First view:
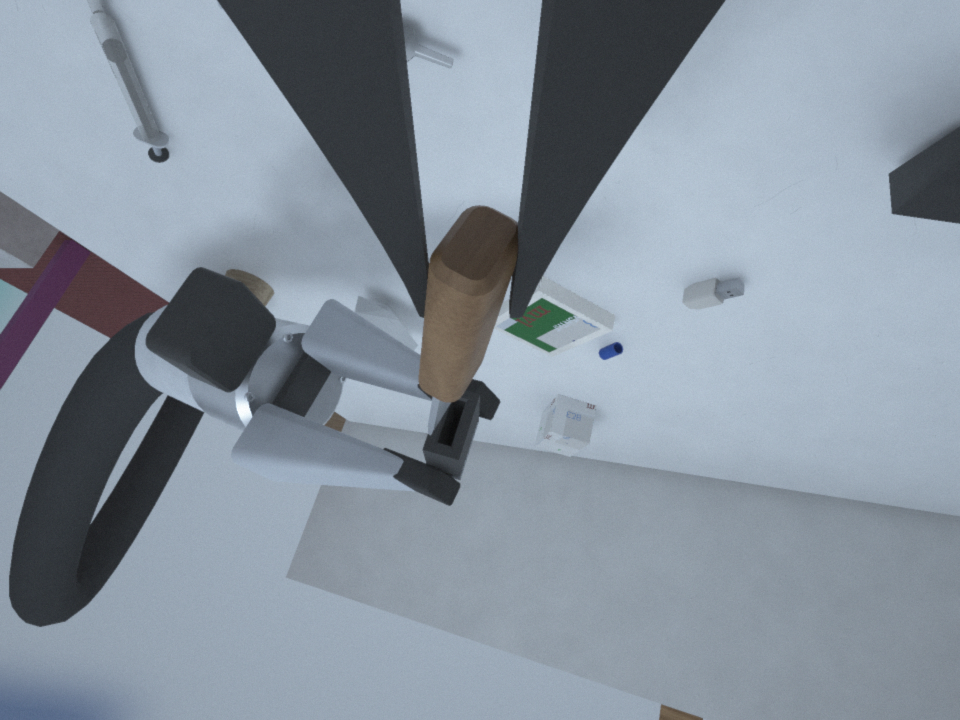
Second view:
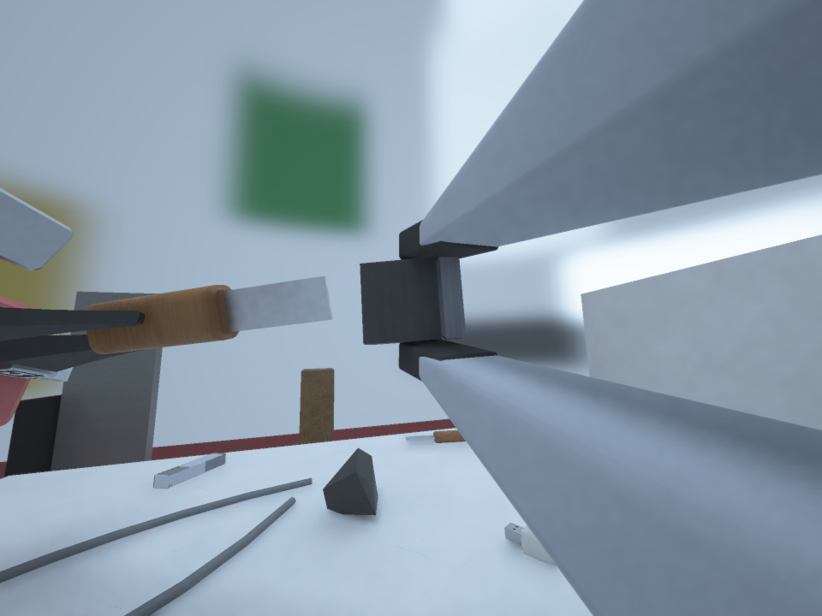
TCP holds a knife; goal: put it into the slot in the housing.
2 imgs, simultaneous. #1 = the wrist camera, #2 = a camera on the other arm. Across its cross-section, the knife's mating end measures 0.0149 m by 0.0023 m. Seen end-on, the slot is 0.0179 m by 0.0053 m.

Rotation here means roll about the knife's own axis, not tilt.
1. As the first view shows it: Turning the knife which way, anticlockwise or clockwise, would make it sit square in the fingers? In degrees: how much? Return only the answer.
anticlockwise, 29°
